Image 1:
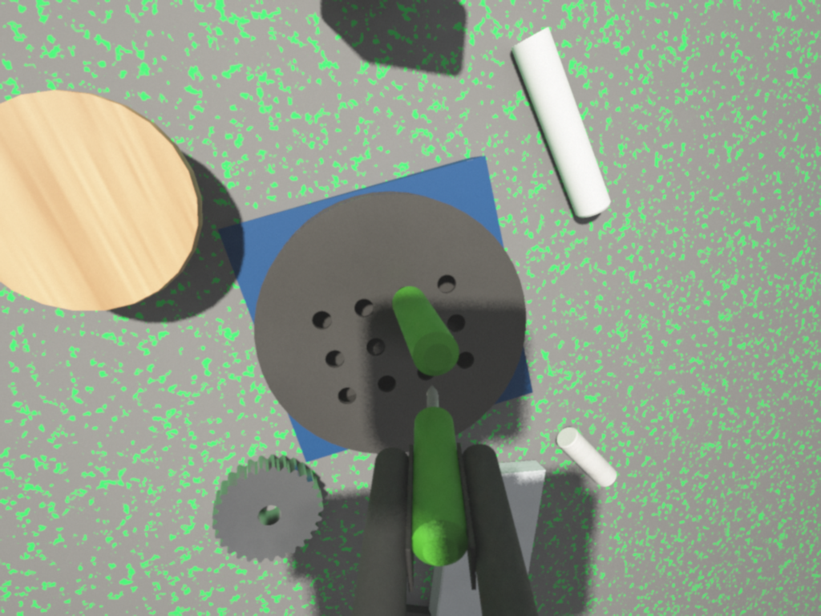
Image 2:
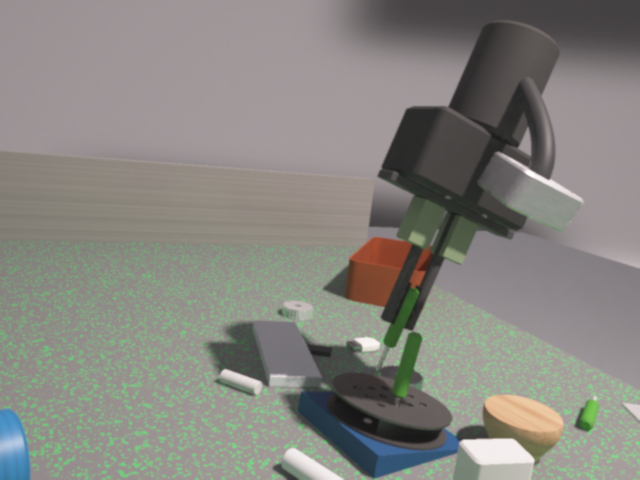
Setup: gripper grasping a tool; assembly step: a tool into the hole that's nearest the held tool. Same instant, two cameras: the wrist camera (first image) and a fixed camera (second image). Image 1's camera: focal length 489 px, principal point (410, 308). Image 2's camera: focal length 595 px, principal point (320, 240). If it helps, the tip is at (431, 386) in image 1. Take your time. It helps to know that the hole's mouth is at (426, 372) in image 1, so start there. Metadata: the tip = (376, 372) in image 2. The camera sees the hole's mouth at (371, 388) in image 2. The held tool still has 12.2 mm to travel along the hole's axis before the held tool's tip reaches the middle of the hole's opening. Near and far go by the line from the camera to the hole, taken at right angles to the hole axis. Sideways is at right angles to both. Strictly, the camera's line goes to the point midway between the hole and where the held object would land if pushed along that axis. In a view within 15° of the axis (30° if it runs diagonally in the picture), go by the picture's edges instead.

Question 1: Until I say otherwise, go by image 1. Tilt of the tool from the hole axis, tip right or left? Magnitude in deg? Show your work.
Tip at (431, 386)
50 mm back along its center line: (437, 490)
If it were straight, that would be at (475, 487)
The difference has a component of 36.2 px left
At about 4.77 px/mm, that's 36.2 / 4.77 = 7.6 mm
Its rear end leans asin(7.6 / 50) = 9° that way, so its tip points right
Answer: Right, 9°

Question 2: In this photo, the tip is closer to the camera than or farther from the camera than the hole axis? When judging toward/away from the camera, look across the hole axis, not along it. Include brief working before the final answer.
Image 1: tip at (431, 386), hole at (426, 372)
Image 2: tip at (376, 372), hole at (371, 388)
Let g be the gap along the axis, d the offset away from image 1's camera, and s the offset to the right in image 1
s ≈ -0.1 mm
In image 1 it looks 4.6 mm out along the axis: 0.43 g + 0.9 d = 4.6
In image 2 it looks 11.5 mm out along the axis: 0.95 g + 0.19 d - 0.24 s = 11.5
Solving: g = 12.2 mm, d = -0.7 mm
Answer: Closer
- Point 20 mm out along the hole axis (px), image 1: (438, 399)
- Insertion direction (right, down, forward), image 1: [-0.14, -0.27, 0.95]
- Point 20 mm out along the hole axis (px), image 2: (378, 362)
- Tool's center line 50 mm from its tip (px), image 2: (404, 309)
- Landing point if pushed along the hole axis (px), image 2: (372, 388)
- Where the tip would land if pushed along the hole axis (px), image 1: (425, 370)
